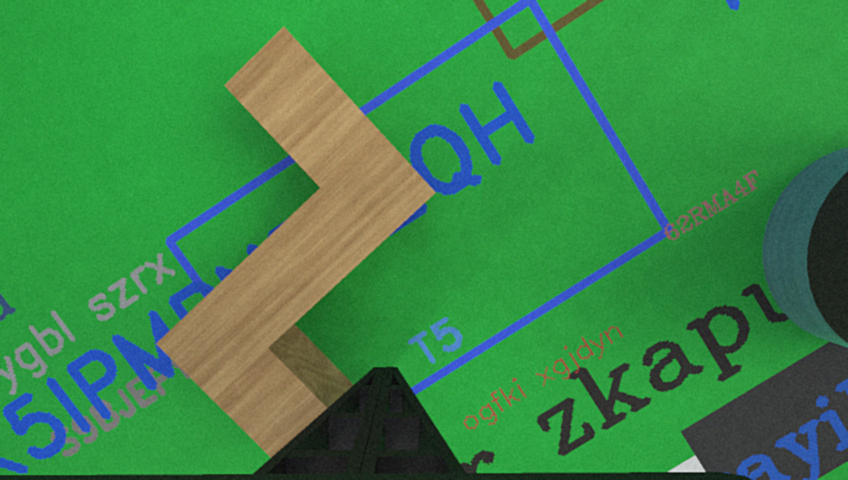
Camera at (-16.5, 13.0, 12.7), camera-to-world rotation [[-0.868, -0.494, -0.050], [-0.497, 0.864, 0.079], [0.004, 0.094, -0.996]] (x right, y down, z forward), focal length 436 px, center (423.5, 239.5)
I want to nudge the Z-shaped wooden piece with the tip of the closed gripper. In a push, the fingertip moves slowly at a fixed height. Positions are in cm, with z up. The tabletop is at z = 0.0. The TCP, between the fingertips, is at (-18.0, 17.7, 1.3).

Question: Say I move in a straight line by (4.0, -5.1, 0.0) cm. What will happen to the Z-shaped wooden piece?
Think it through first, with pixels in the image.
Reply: The push goes from (385, 376) to (348, 134).
In the image, it goes mostly up.
The center of mass is at (305, 262).
The push's line passes right of the center of mass.
Pushing up, right of the center of mass, turns it counterclockwise.
Answer: It slides, and turns counterclockwise by about 25° (seen from above).

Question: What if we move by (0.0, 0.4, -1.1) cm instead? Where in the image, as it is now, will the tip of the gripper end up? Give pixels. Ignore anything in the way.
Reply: (382, 372)
